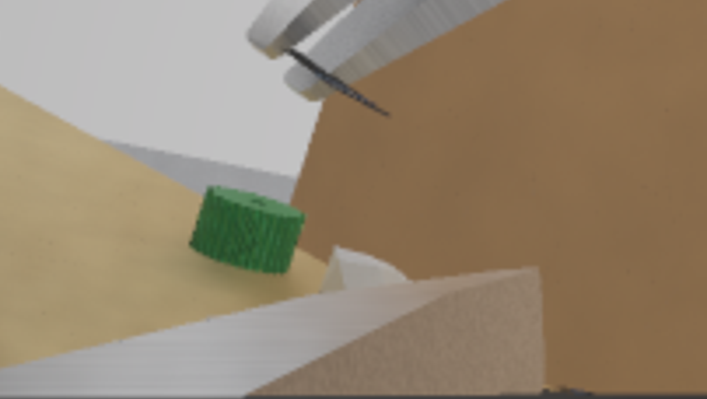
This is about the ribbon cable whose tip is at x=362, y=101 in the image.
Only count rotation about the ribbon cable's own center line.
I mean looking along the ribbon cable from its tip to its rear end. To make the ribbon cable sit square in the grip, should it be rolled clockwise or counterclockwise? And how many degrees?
clockwise, 20.2 degrees
